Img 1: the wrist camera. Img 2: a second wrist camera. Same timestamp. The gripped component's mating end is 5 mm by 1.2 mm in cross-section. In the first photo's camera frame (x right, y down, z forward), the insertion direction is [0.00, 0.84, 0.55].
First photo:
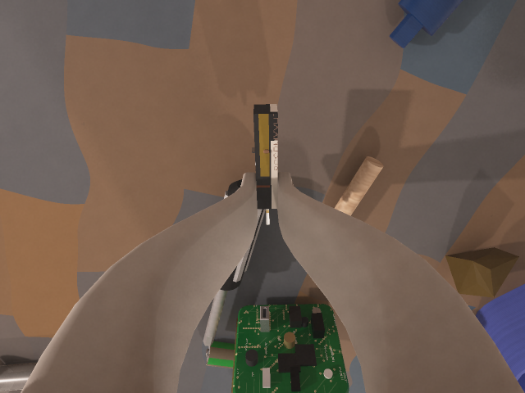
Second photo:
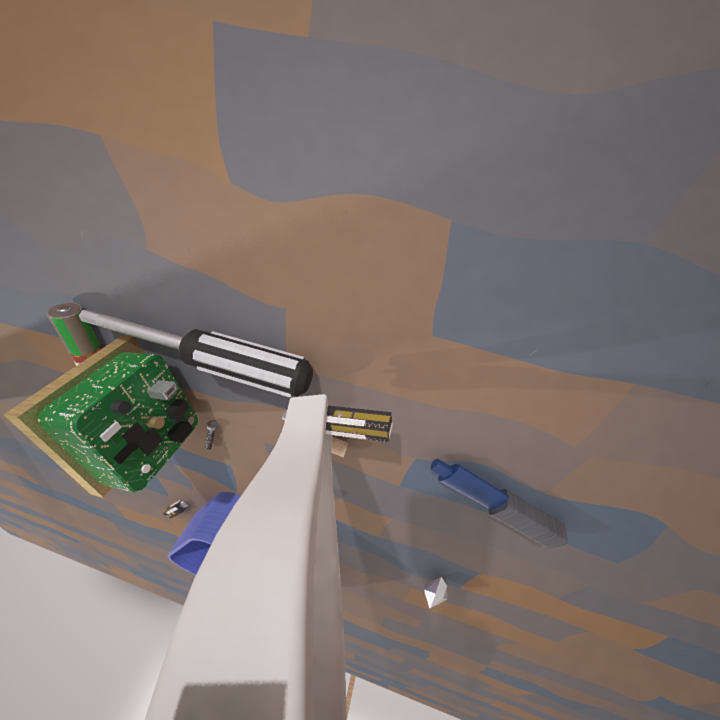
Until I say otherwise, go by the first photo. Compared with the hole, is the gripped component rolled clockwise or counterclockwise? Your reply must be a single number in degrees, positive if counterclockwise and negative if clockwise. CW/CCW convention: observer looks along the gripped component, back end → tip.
0
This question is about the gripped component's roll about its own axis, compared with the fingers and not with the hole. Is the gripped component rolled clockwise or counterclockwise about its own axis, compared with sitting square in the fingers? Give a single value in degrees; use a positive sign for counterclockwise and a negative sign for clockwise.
0
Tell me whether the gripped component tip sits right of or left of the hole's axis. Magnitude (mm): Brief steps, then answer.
Tip at (267, 221), hole at (264, 312)
Gap along the axis ≈ 63.5 mm
Pushed straight in, it lands at (268, 319)
Its miss has a component of 3.9 px right
Scale that way ≈ 1.98 px/mm
Offset = 3.9 / 1.98 = 2.0 mm
Final answer: right, 2.0 mm
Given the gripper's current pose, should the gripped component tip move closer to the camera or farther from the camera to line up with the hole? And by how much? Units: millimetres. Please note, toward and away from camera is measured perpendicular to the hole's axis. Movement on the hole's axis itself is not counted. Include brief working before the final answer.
The first photo: tip at (267, 221), hole at (264, 312)
The second photo: tip at (284, 414), hole at (171, 390)
Let g be the gap along the axis, d the offset away from the first photo's camera, and s the offset to the right in the first photo
s ≈ 2.0 mm
In the first photo it looks 33.5 mm out along the axis: 0.58 g + 0.81 d - 0.01 s = 33.5
In the second photo it looks 4.4 mm across the axis (down is positive): -0.73 d + 0.68 s = 4.4
Solving: g = 63.6 mm, d = -4.2 mm
Final answer: farther, 4.2 mm
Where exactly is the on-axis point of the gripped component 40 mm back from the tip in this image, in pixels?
(265, 126)
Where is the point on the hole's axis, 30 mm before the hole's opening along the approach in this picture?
(263, 271)
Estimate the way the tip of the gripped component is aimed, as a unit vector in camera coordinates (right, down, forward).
[0.01, 0.83, 0.55]
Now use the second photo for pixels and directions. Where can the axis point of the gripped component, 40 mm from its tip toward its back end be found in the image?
(375, 425)
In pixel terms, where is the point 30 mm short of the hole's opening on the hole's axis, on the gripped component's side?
(222, 396)
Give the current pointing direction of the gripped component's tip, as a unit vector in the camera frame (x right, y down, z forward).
[-0.95, -0.06, 0.30]
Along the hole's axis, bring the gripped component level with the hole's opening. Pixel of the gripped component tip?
(167, 399)
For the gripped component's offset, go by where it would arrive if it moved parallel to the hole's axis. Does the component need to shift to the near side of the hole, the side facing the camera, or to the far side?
far
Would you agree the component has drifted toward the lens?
Yes
